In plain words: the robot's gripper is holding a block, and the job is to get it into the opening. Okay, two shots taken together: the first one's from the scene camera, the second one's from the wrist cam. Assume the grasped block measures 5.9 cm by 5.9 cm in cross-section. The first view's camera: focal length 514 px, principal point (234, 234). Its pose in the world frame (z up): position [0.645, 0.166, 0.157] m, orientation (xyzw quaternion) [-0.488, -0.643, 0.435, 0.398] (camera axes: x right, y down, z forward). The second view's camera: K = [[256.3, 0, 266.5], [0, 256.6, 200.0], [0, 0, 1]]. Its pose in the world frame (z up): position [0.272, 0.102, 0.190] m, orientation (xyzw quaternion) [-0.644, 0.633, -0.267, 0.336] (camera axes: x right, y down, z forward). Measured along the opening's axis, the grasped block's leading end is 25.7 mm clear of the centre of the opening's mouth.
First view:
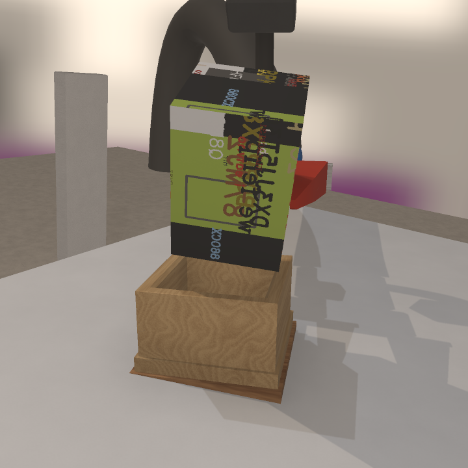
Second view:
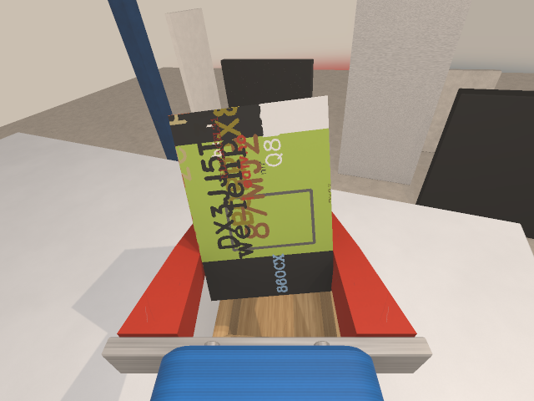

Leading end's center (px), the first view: (233, 230)
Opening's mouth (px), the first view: (221, 271)
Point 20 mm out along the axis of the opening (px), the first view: (221, 239)
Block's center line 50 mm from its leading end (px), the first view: (240, 154)
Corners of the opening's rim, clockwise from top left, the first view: (186, 251), (278, 258), (264, 296), (154, 286)
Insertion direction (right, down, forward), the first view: [-0.01, 0.96, 0.29]
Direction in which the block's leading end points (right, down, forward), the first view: [-0.07, 0.79, 0.61]
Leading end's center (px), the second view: (272, 261)
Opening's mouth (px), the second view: (282, 286)
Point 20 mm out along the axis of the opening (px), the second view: (284, 267)
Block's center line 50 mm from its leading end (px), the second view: (261, 178)
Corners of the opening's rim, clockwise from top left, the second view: (241, 247), (325, 250), (338, 339), (227, 332)
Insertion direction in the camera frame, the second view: [0.00, 0.77, 0.64]
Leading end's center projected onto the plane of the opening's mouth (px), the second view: (271, 285)
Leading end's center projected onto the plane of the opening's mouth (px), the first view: (233, 272)
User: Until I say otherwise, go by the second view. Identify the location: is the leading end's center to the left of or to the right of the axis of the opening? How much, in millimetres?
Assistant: Left, 7.3 mm
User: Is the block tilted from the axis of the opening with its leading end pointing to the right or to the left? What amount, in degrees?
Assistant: Right, 8 degrees
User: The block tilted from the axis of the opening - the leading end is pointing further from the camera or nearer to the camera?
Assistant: Nearer
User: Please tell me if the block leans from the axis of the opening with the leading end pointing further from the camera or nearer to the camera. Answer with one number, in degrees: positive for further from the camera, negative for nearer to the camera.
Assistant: -19
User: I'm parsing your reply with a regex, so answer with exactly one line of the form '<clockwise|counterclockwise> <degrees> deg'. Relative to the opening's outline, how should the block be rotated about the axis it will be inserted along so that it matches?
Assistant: clockwise 3 deg
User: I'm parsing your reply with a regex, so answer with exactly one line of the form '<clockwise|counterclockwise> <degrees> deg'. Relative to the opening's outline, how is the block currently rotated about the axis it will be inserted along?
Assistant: counterclockwise 3 deg
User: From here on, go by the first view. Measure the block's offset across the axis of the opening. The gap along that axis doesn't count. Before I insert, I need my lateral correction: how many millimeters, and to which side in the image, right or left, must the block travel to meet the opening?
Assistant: 7.1 mm, left
